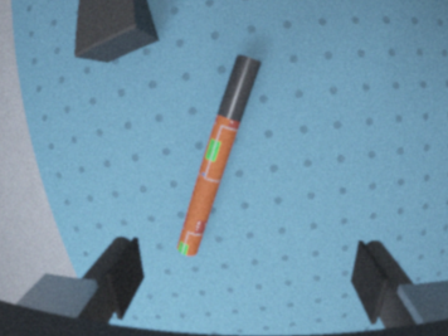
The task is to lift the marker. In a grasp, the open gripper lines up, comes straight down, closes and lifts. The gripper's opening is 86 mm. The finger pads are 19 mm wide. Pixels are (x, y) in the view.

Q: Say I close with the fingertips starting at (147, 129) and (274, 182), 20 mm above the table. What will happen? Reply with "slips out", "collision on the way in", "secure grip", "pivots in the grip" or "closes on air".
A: closes on air
